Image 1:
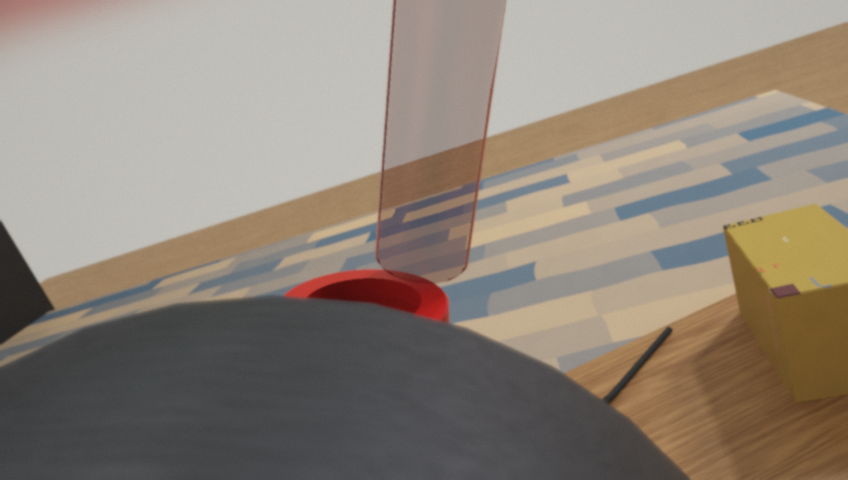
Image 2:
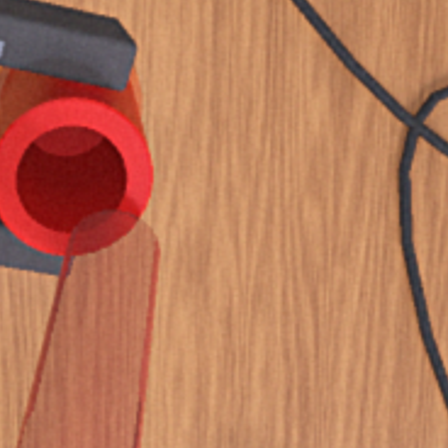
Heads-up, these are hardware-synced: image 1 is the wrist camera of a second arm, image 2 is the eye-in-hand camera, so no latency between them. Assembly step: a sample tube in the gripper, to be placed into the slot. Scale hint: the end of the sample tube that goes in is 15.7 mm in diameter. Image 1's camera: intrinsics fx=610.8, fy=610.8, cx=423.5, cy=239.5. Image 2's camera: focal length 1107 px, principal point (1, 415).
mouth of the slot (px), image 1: (362, 301)
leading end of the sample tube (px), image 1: (421, 262)
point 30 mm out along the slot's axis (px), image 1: (350, 104)
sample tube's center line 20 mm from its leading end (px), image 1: (433, 148)
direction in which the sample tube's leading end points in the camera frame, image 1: [-0.10, 0.90, 0.43]
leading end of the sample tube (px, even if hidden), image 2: (113, 250)
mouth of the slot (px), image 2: (71, 180)
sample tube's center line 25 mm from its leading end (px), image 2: (100, 327)
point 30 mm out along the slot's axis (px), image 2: (75, 250)
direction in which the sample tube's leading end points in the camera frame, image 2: [0.16, -0.58, 0.80]
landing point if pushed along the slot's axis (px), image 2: (112, 245)
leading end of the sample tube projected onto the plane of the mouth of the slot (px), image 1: (421, 275)

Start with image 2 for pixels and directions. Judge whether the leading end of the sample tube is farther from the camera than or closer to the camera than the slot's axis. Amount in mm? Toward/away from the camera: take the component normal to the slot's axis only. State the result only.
12.1 mm farther

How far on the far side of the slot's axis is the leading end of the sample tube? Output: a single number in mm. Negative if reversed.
12.1

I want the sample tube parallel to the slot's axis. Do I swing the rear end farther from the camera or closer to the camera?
closer

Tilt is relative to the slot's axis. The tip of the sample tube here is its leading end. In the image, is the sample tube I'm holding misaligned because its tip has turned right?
Yes

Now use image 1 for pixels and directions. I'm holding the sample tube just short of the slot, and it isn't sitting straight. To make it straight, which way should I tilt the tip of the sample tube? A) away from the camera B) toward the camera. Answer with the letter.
B
